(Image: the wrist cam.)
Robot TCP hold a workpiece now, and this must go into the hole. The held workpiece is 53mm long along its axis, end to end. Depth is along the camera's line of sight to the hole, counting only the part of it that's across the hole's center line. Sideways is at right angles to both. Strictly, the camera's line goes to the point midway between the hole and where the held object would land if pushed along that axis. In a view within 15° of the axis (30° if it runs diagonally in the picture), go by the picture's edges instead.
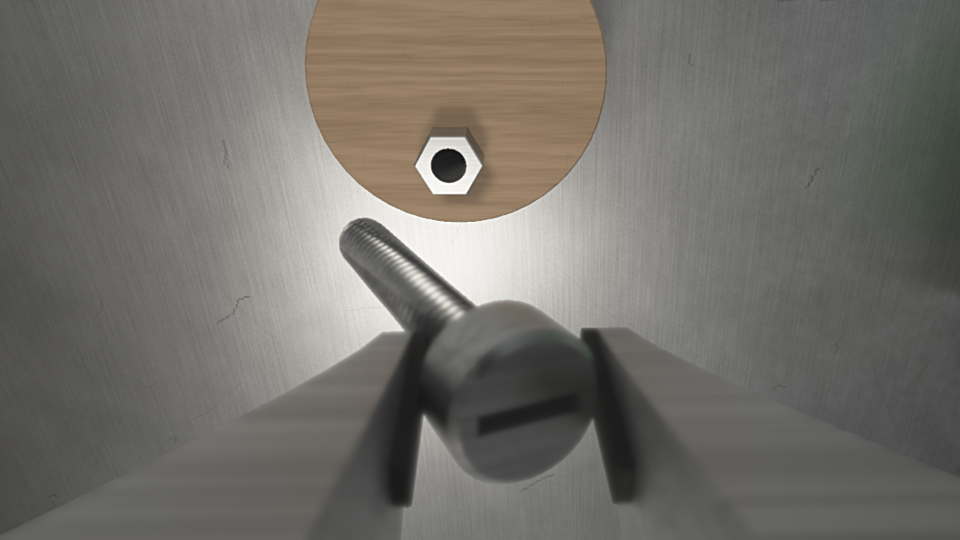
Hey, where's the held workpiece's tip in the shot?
[362, 241]
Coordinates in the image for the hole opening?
[448, 166]
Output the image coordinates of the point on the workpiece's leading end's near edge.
[368, 217]
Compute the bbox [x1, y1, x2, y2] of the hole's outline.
[430, 148, 466, 183]
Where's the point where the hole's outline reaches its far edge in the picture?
[442, 182]
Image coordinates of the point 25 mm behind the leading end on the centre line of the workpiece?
[418, 297]
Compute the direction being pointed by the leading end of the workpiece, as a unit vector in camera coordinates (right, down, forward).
[-0.43, -0.32, 0.85]
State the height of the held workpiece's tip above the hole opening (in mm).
69.0
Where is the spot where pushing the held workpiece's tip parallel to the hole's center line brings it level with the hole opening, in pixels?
[416, 128]
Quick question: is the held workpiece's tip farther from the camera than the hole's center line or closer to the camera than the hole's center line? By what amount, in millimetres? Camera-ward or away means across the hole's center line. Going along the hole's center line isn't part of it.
6.3 mm closer
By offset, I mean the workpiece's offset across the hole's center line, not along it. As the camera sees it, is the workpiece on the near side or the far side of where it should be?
the near side
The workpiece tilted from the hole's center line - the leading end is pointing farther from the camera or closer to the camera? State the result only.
Farther
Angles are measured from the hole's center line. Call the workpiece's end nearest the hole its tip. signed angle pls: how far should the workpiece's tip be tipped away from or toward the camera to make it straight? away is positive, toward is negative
-16°
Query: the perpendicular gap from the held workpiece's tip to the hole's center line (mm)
12.5
